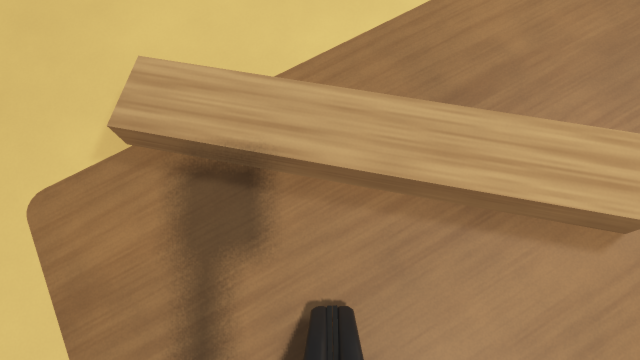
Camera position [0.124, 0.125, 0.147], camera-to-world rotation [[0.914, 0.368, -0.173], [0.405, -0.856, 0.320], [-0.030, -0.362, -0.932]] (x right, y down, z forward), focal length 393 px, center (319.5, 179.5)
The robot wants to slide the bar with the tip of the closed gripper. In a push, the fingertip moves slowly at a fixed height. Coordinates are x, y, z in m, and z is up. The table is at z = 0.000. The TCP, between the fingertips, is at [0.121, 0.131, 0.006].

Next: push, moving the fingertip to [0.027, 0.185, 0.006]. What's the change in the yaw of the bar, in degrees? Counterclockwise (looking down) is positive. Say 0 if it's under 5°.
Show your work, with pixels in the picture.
The push goes from [332, 311] to [179, 94].
In the picture, it goes mostly up.
The center of mass is at [368, 139].
The push's line passes left of the center of mass.
Pushing up, left of the center of mass, turns it clockwise.
Answer: -12

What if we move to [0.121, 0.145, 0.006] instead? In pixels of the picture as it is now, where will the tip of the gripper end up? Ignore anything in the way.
[348, 272]

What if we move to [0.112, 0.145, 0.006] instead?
[324, 262]

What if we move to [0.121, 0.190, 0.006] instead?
[392, 165]

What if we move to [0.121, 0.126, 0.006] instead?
[326, 325]

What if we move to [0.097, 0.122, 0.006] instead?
[256, 304]
